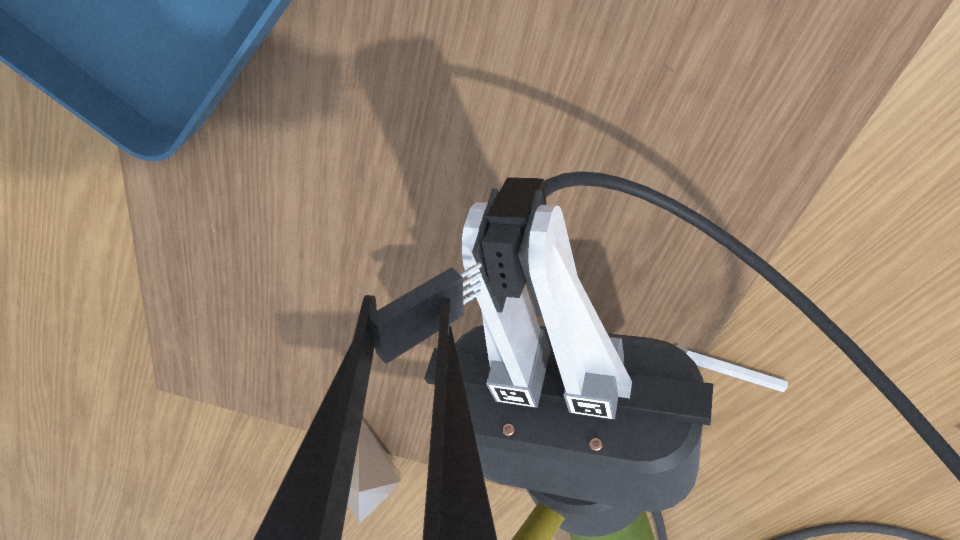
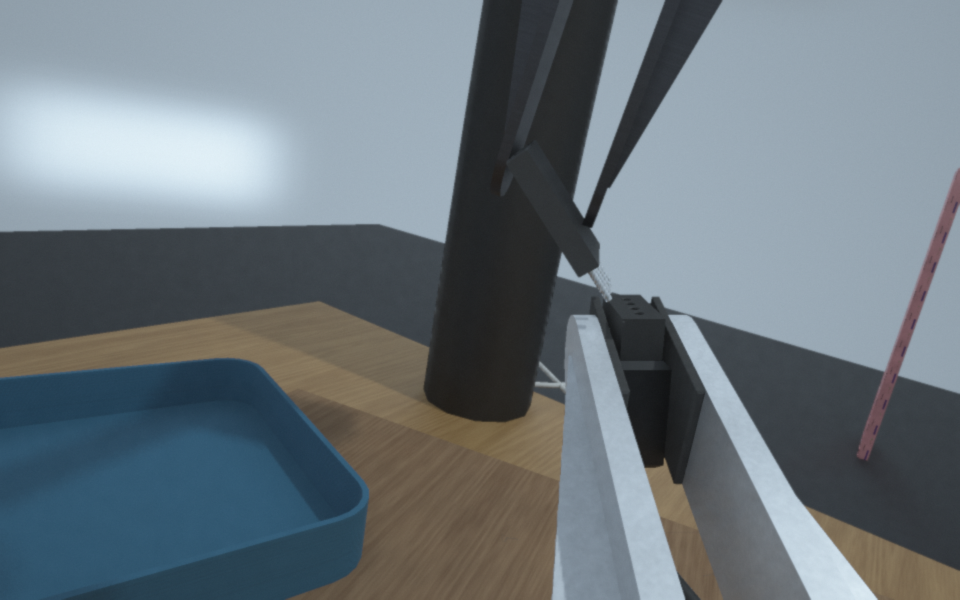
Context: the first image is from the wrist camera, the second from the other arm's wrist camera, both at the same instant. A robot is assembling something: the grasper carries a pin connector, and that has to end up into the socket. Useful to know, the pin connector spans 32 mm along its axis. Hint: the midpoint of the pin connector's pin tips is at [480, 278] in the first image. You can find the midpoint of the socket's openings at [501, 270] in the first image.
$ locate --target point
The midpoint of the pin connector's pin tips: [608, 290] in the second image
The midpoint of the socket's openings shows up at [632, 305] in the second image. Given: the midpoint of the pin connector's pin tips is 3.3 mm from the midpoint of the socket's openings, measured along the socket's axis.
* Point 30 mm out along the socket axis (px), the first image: [464, 351]
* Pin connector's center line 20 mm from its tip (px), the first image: [418, 315]
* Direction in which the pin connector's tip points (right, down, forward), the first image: [0.78, -0.47, 0.42]
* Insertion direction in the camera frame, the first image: [0.31, -0.62, 0.72]
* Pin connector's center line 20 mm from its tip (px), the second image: [555, 205]
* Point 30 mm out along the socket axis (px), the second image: [642, 151]
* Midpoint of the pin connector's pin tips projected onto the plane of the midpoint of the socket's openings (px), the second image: [607, 306]
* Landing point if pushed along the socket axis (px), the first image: [483, 270]
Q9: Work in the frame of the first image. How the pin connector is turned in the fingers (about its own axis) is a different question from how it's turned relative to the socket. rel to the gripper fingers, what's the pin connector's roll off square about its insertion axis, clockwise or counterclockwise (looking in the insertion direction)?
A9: counterclockwise
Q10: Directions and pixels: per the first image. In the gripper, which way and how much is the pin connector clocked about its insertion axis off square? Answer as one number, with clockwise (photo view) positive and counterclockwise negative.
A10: -4°
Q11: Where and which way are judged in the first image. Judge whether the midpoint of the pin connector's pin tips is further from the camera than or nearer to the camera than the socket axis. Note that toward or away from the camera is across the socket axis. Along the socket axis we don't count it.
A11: Further
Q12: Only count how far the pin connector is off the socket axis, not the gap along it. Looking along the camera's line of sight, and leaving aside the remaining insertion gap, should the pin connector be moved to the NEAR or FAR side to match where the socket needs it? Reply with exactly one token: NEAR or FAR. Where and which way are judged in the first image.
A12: NEAR
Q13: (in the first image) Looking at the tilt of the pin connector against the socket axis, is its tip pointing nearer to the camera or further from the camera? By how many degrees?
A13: 16° nearer
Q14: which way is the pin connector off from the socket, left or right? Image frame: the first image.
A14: left
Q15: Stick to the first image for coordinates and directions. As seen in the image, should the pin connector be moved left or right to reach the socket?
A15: Right
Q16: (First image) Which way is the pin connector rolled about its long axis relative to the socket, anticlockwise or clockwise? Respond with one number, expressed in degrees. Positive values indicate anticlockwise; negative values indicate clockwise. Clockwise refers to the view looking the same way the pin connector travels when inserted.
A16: -13
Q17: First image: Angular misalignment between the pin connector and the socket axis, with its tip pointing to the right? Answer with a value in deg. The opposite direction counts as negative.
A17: 30
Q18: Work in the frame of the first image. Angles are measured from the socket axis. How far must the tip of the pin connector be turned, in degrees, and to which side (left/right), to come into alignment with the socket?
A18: 30 degrees, left
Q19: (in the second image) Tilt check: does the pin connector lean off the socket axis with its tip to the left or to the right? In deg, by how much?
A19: 33° right
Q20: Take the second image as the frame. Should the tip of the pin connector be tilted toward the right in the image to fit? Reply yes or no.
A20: no
